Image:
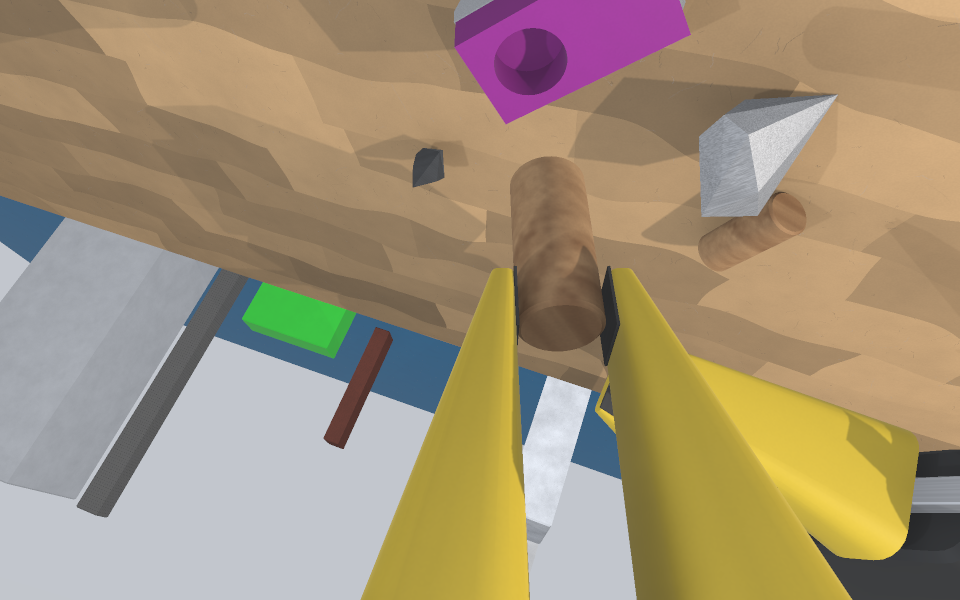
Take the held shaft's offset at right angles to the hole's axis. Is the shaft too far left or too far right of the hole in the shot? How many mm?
Right, 1.6 mm

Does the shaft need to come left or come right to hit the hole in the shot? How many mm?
Left, 1.6 mm
